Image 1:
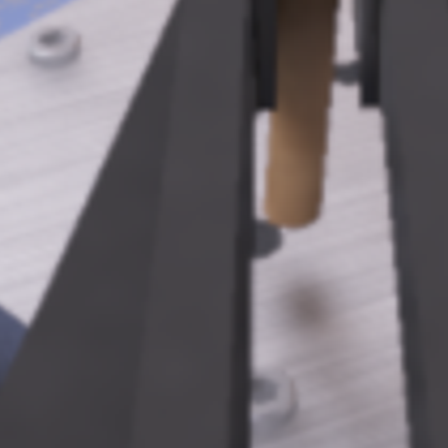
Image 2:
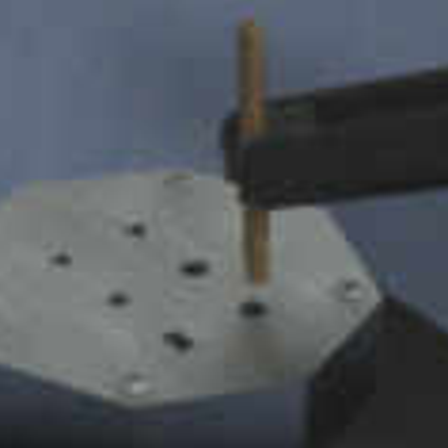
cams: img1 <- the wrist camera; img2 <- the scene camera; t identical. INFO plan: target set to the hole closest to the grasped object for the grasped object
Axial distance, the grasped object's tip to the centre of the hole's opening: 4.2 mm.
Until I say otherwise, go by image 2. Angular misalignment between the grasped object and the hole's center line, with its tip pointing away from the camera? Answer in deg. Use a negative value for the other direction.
-5
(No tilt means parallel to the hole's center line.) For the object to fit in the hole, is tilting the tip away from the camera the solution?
Yes
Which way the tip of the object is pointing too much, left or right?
It points too much to the right.
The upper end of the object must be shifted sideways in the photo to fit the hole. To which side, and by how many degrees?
Right, 4°
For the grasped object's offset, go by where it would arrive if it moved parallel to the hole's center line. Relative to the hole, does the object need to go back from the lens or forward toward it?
Forward toward the lens, 4.6 mm.
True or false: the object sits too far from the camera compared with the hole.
True
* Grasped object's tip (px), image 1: [291, 218]
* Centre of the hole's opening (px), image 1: [250, 239]
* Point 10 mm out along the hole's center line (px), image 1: [245, 157]
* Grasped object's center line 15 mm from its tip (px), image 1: [302, 86]
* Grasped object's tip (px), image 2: [257, 281]
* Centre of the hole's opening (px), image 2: [253, 308]
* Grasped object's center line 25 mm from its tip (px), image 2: [254, 177]
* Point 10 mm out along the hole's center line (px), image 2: [255, 269]
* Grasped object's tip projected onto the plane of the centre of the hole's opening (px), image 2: [257, 297]
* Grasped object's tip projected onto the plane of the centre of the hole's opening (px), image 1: [293, 252]
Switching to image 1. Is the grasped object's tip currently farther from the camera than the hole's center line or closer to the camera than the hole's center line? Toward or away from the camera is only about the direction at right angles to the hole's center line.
Closer
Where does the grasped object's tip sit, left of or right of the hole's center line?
Right
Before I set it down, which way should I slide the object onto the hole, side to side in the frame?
Left
